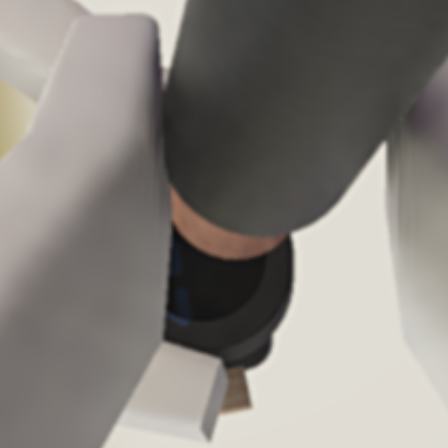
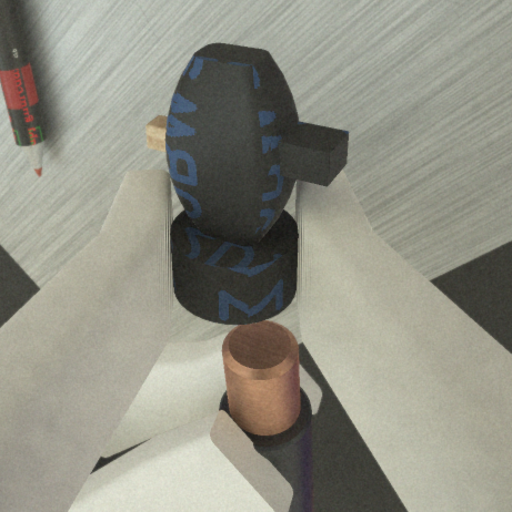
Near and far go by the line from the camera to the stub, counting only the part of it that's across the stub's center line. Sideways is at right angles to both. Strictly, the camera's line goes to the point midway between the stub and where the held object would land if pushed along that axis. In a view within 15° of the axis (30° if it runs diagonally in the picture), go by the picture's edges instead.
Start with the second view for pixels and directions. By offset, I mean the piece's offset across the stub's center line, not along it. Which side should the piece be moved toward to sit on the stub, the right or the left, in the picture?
right

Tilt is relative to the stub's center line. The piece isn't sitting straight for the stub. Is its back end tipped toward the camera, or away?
Away

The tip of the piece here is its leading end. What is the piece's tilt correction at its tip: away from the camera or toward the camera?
The tip needs 8° away from the camera.

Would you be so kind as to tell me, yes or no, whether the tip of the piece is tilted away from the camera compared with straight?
No

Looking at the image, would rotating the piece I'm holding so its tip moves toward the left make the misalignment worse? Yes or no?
Yes
